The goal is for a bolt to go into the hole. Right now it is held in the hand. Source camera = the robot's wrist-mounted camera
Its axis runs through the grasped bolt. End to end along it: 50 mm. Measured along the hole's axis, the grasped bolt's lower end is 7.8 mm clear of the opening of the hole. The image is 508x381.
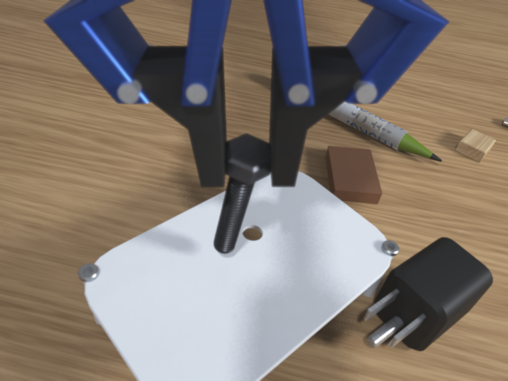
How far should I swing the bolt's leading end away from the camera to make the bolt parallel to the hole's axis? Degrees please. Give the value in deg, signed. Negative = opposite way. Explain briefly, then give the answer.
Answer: If it were straight, the bolt would be seen about 39° from end-on
It's seen about 32° from end-on
Its rear end leans 39 - 32 = 7° toward the camera, so its leading end points away from the camera
Answer: -7

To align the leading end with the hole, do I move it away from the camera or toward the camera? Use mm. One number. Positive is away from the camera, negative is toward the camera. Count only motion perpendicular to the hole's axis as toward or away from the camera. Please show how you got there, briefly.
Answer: Leading end at (224,244), hole at (252,232)
Gap along the axis ≈ 7.8 mm
Pushed straight in, it lands at (222,258)
Its miss has a component of 28.4 px toward the camera
Scale that way ≈ 2.04 px/mm
Offset = 28.4 / 2.04 = 13.9 mm
Answer: 13.9

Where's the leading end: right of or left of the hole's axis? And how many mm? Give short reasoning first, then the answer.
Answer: Leading end at (224,244), hole at (252,232)
Gap along the axis ≈ 7.8 mm
Pushed straight in, it lands at (222,258)
Its miss has a component of 26.6 px left
Scale that way ≈ 2.6 px/mm
Offset = 26.6 / 2.6 = 10.2 mm
Answer: left, 10.2 mm

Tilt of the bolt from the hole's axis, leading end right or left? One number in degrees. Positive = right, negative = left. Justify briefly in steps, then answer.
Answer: Leading end at (224,244)
50 mm back along its center line: (250,150)
If it were straight, that would be at (232,132)
The difference has a component of 19.6 px right
At about 3.64 px/mm, that's 19.6 / 3.64 = 5.4 mm
Its rear end leans asin(5.4 / 50) = 6° that way, so its leading end points left
Answer: -6

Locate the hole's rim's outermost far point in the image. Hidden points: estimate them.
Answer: (253,225)

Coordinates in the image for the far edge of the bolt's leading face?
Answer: (225,235)

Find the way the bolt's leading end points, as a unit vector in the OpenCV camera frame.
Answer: [-0.19, 0.61, 0.77]
